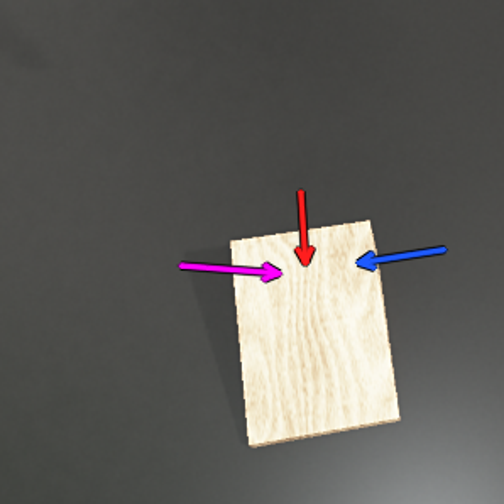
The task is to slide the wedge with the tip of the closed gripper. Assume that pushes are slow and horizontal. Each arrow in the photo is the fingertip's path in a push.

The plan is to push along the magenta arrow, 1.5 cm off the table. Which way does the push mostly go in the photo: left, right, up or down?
right

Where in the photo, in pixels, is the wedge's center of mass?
(314, 311)

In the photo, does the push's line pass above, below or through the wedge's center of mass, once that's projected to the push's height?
Above it

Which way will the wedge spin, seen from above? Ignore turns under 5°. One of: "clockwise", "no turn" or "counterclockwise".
clockwise
